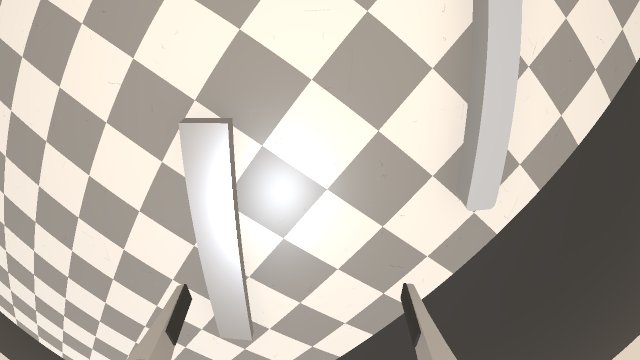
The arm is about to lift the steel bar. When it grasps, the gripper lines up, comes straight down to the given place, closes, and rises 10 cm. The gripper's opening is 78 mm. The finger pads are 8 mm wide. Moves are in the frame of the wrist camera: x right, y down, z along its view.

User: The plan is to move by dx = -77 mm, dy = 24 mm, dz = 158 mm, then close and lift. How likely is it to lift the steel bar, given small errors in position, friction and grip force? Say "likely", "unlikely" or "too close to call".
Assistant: likely

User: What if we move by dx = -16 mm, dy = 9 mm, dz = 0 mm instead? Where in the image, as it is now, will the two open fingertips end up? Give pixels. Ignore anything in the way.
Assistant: (155, 307) and (355, 314)
